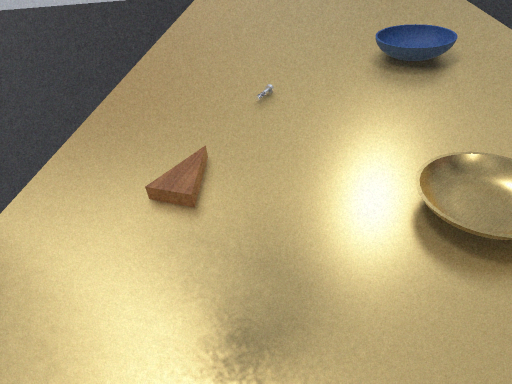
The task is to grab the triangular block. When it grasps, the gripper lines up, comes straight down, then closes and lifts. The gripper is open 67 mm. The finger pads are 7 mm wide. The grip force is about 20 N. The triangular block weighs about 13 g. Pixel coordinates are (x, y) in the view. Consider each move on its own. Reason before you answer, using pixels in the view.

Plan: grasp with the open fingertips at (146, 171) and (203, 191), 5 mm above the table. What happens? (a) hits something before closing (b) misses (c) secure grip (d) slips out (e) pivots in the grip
Way in: clear.
The fingers overlap it by 8 mm from their tips.
Width at the pads: 32 mm
Once gripped, the pads press on it about 15° from head-on.
Weight: about 13 g
Center of mass: (183, 180), 5 mm horizontally from the middle of where it's gripped
The pads can hold that.
Answer: c

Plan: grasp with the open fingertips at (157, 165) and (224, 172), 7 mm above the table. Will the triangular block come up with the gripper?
Way in: clear.
The fingers overlap it by 6 mm from their tips.
Width at the pads: 21 mm
Once gripped, the pads press on it about 15° from head-on.
Weight: about 13 g
Center of mass: (183, 180), 16 mm horizontally from the middle of where it's gripped
The pads can hold that.
Answer: Yes

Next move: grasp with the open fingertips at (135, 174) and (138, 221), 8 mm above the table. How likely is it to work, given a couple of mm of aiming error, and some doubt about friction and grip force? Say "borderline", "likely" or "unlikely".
Way in: clear.
Between the pads: nothing. They close 5 mm to the side of it.
Answer: unlikely

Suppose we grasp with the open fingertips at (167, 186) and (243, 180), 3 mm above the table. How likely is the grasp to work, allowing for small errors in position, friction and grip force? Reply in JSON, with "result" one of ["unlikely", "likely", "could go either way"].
Way in: a finger hits the triangular block at (163, 179).
Answer: {"result": "unlikely"}

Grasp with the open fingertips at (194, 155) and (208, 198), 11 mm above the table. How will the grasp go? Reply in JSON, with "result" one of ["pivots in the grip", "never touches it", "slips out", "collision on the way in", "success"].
Way in: a finger hits the triangular block at (197, 152).
Answer: {"result": "collision on the way in"}
